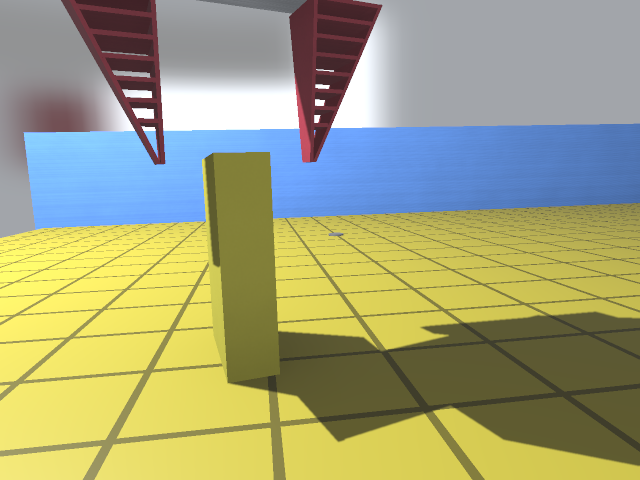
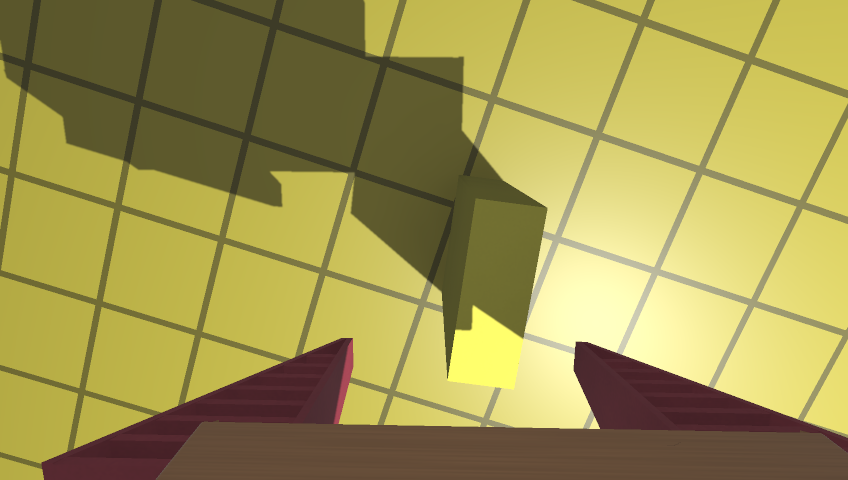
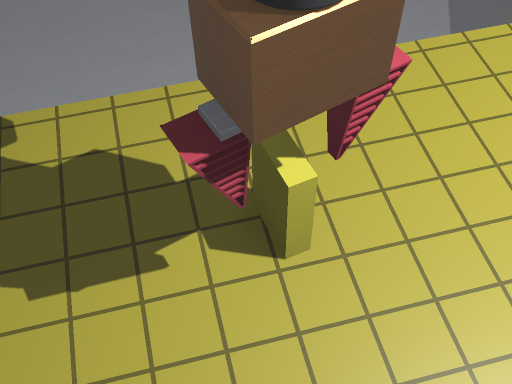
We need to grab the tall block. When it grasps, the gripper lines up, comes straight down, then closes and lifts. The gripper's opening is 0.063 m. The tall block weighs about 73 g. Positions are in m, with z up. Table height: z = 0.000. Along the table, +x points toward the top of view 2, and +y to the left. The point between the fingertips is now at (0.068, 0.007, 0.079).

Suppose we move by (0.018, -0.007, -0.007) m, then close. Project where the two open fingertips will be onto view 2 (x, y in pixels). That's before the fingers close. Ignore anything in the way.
(377, 284) and (594, 288)

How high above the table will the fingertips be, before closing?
0.071 m

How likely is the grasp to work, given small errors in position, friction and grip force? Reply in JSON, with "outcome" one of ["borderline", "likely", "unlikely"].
{"outcome": "likely"}

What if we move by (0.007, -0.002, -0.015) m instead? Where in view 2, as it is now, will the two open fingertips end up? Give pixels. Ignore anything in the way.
(367, 309) and (570, 312)
